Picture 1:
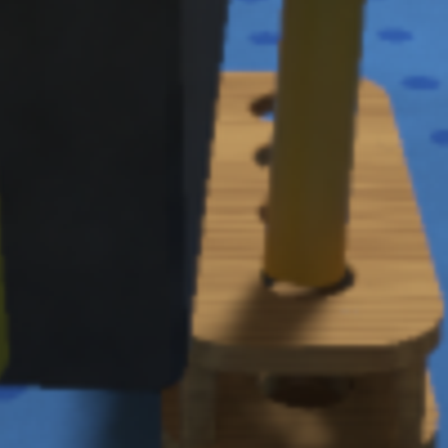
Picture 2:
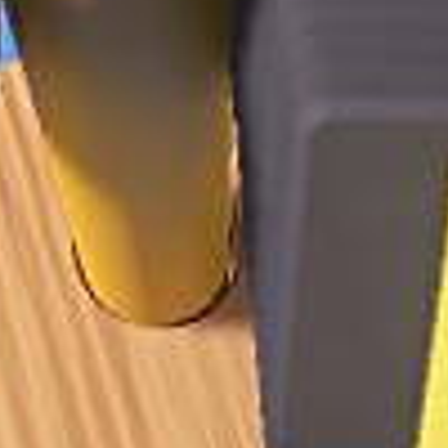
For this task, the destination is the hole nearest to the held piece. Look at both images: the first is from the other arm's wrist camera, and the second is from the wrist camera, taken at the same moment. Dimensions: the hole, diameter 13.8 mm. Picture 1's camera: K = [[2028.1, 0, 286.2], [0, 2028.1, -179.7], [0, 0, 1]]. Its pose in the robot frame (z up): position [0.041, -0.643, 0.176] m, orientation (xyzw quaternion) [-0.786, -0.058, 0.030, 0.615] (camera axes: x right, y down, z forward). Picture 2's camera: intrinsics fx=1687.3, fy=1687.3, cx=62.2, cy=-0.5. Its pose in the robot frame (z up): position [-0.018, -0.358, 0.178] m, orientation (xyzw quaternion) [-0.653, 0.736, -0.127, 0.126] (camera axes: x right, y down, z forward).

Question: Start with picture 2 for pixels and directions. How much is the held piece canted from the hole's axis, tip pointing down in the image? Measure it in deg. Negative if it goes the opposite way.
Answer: +2
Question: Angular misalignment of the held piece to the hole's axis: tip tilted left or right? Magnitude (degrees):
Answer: 4° right
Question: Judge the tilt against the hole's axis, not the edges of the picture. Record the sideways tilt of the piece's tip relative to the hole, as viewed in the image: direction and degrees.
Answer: Right, 4°
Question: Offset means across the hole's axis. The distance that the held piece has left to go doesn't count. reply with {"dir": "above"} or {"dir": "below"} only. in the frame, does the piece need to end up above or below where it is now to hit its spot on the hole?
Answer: {"dir": "above"}
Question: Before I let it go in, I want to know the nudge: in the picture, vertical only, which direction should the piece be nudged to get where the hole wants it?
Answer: Up
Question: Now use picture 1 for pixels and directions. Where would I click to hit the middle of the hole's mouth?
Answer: [309, 274]
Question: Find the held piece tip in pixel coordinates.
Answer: [303, 269]
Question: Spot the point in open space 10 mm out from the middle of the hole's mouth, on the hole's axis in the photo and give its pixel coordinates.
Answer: [310, 213]
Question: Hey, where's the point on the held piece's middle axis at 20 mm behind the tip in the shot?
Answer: [313, 142]
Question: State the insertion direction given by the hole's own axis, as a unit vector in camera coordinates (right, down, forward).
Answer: [-0.02, 0.97, 0.24]
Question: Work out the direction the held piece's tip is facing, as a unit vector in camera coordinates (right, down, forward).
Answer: [-0.07, 0.98, 0.19]
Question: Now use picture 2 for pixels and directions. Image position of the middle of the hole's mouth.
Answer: [157, 242]
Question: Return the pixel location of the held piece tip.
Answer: [155, 252]
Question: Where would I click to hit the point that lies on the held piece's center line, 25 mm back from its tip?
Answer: [143, 165]
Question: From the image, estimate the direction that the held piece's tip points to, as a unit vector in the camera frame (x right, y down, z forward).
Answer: [0.08, 0.38, 0.92]
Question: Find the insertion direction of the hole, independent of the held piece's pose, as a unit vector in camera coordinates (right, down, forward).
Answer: [0.02, 0.35, 0.94]
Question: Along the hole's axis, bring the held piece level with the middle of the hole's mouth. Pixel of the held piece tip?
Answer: [154, 253]
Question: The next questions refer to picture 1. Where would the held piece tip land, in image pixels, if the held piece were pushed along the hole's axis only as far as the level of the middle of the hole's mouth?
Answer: [303, 273]
